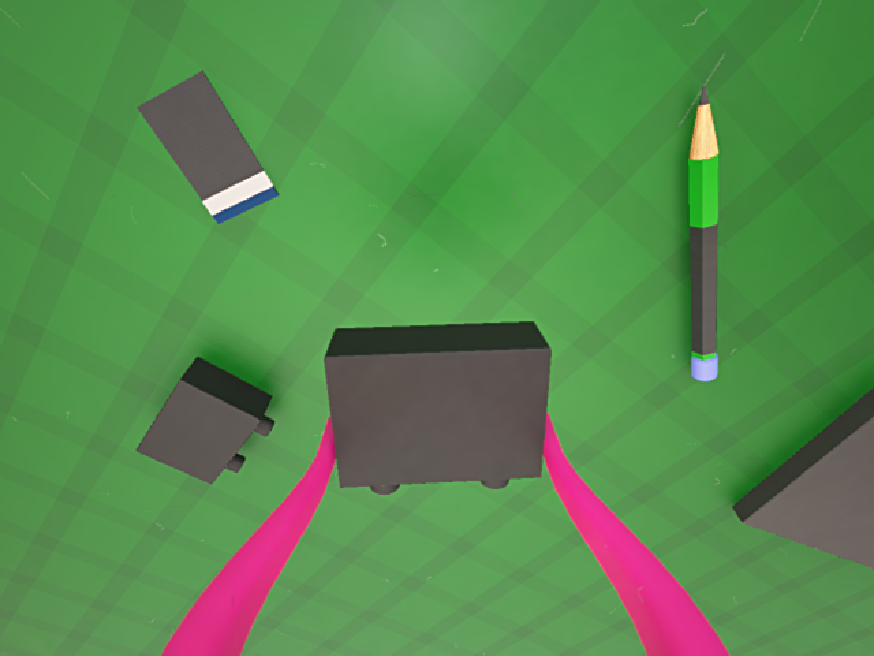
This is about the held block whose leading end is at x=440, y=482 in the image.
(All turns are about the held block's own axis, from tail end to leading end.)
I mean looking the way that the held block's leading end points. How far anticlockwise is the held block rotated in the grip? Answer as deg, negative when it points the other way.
+3
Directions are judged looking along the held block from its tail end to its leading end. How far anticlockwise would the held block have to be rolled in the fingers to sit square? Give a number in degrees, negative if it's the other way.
-3
